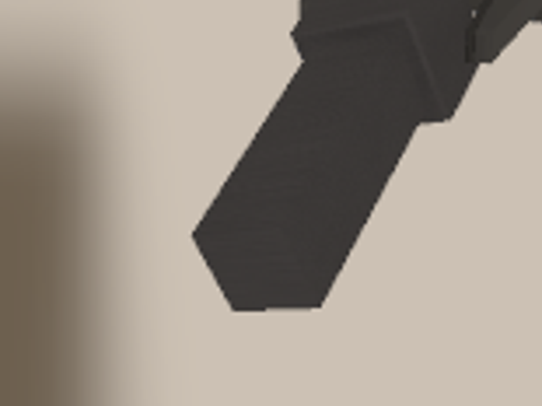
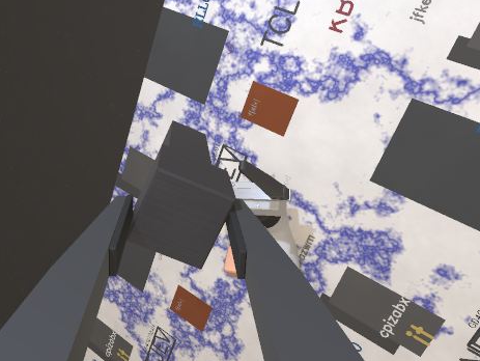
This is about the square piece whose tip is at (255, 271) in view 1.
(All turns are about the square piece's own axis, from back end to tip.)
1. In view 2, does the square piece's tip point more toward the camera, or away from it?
away

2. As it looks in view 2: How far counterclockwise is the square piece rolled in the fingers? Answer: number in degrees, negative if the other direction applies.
-22

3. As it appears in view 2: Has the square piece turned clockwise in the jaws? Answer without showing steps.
yes
